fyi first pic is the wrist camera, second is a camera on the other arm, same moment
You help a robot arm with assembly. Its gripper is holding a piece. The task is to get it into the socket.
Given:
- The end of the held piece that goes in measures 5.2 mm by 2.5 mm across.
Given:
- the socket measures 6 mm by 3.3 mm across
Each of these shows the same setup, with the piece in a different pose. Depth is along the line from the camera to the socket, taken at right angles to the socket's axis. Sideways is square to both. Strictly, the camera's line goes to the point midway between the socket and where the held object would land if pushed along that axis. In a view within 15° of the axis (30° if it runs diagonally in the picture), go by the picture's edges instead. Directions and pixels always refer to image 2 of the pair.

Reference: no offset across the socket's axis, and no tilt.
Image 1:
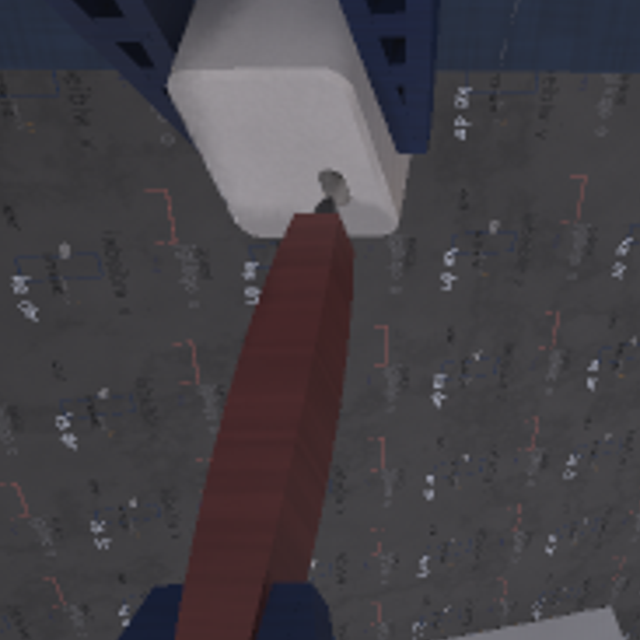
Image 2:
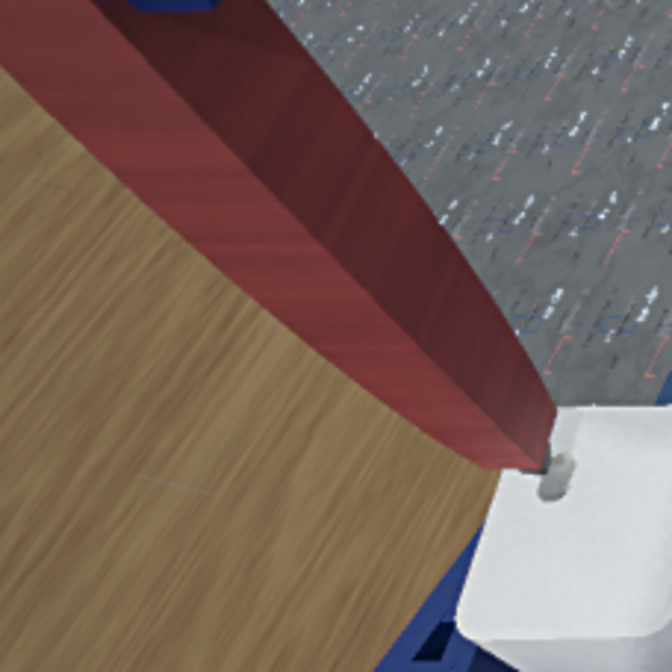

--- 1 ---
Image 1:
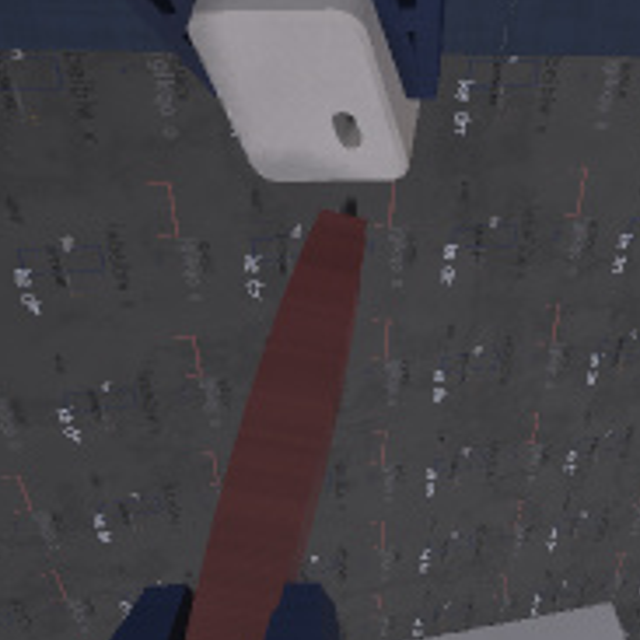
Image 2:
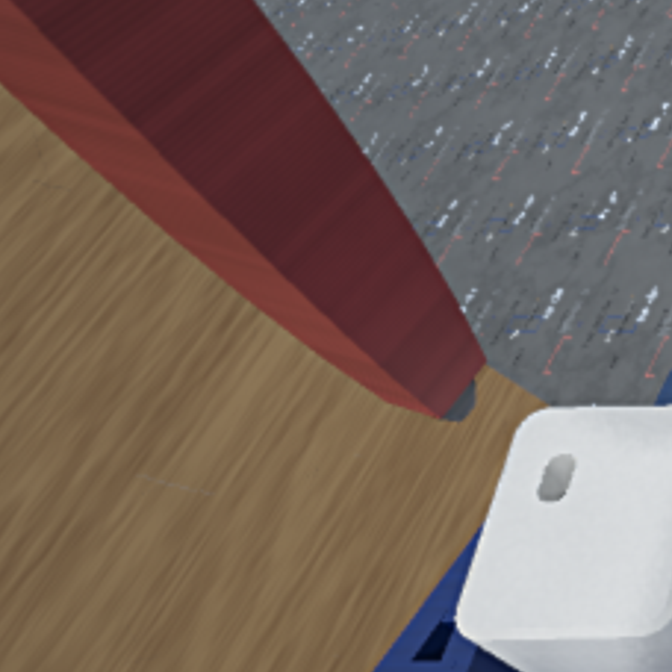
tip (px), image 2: (464,410)
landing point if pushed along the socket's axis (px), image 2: (532,479)
